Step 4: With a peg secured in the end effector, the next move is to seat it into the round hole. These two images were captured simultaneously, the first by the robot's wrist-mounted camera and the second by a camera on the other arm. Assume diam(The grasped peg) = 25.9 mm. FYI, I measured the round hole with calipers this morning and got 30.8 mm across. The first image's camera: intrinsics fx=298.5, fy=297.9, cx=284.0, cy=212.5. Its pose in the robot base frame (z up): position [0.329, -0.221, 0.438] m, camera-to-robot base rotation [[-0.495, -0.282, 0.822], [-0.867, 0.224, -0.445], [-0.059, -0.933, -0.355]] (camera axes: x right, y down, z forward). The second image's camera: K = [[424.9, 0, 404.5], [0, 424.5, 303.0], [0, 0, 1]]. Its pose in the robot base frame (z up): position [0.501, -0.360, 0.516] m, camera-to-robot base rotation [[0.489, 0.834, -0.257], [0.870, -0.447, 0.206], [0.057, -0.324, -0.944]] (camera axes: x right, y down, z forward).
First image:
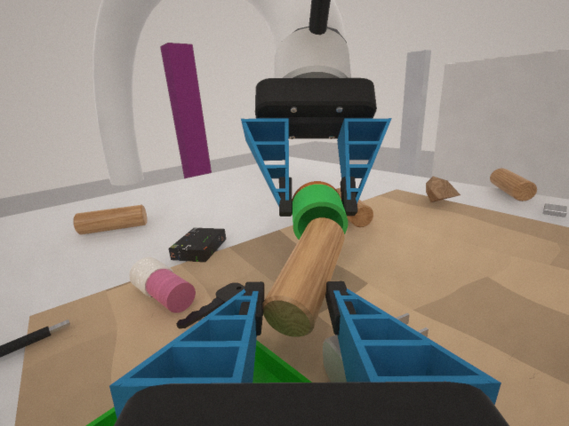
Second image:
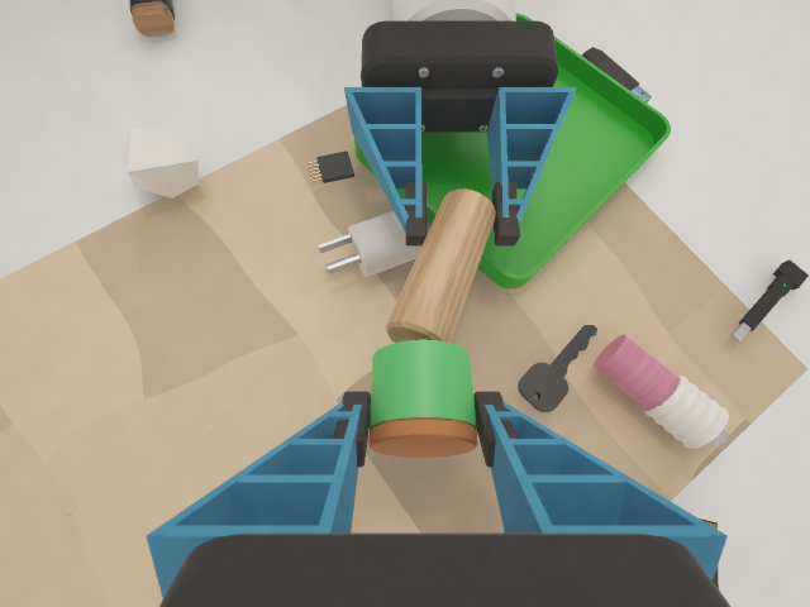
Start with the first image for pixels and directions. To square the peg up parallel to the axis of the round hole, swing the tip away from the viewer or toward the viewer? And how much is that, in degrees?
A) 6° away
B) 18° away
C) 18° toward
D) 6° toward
D

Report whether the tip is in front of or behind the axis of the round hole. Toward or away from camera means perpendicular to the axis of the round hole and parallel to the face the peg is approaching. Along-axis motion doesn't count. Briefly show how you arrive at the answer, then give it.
The first image: tip at (325, 233), round hole at (320, 225)
The second image: tip at (414, 342), round hole at (421, 360)
Let g be the gap along the axis, d the offset away from the first image's camera, and s the offset to the right in the first image
s ≈ 2.1 mm
In the first image it looks 5.7 mm out along the axis: 0.56 g + 0.83 d - 0.01 s = 5.7
In the second image it looks 6.8 mm out along the axis: 0.93 g - 0.36 d + 0.1 s = 6.8
Solving: g = 7.7 mm, d = 1.7 mm
So: behind
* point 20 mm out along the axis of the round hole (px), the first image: (324, 243)
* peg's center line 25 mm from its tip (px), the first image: (315, 256)
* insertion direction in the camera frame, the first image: [-0.01, -0.52, 0.86]
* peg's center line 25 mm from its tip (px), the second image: (435, 291)
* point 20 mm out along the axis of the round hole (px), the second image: (420, 313)
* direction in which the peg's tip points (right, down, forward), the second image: [-0.36, 0.82, -0.45]
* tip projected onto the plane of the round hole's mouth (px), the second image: (414, 361)
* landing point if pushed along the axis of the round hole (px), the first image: (323, 227)

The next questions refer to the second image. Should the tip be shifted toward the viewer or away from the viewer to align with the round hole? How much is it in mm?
1.1 mm toward
